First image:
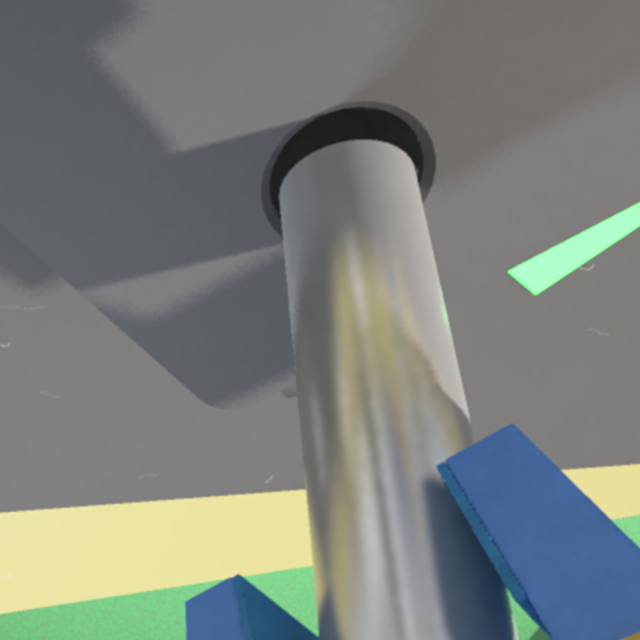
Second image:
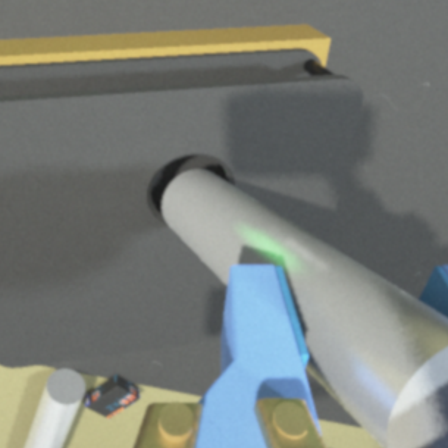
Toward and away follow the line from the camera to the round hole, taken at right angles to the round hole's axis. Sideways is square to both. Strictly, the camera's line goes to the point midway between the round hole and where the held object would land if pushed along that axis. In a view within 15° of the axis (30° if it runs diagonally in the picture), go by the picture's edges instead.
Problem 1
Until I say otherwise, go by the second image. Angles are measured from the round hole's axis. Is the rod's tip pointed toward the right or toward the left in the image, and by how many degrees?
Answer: Toward the left, 16°
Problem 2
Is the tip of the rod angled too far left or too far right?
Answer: Too far left
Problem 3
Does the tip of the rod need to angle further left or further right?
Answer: Further right
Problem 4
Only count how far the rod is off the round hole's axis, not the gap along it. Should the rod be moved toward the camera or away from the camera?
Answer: toward the camera
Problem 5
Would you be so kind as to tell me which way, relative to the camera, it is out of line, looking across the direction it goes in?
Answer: Away from the camera
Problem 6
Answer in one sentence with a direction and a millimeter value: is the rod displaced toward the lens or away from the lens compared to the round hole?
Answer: It is displaced 1.3 mm away from the lens.
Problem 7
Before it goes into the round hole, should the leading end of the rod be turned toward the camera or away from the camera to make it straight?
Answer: toward
